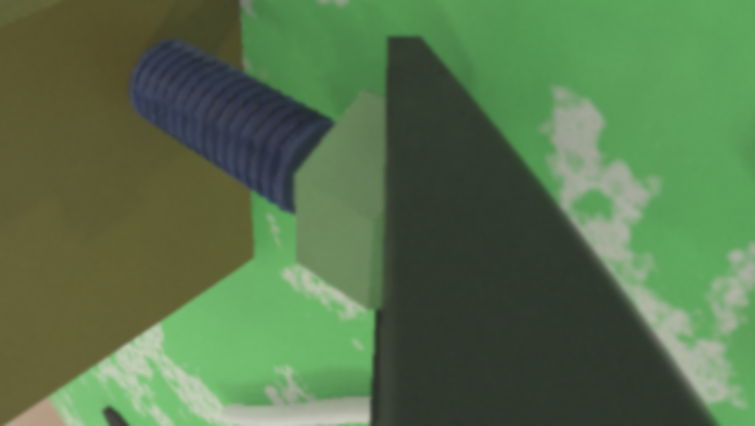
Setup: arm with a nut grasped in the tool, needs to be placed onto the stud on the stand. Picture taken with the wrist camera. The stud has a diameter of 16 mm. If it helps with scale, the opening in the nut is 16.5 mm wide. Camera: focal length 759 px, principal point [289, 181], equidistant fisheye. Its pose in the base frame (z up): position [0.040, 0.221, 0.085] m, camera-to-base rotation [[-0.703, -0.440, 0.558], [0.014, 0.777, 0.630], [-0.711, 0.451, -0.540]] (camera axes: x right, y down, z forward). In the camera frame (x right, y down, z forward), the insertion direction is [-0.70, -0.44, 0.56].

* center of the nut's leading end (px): [358, 179]
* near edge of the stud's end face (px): [292, 156]
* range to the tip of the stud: 11.3 cm
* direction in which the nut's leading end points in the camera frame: [-0.69, -0.42, 0.59]
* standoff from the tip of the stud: 7.3 mm
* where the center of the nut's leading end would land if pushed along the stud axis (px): [321, 157]
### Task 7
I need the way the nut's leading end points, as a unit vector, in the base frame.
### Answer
[1.00, 0.04, -0.02]
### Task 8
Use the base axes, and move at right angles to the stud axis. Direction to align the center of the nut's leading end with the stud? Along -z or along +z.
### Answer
+z
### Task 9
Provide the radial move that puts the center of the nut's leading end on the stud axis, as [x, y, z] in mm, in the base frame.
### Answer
[0.0, 1.8, 1.0]
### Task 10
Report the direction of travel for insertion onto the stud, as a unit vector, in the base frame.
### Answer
[1.00, 0.00, 0.00]
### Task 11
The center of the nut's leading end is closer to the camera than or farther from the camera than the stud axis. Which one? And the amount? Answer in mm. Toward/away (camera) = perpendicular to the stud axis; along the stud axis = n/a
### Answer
0.7 mm closer
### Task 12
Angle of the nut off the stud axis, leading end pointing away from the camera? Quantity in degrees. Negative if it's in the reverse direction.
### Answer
2
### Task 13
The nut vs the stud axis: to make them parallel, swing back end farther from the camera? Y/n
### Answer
yes
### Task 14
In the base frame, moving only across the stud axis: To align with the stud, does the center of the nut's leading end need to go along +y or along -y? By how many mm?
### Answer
1.8 mm +y
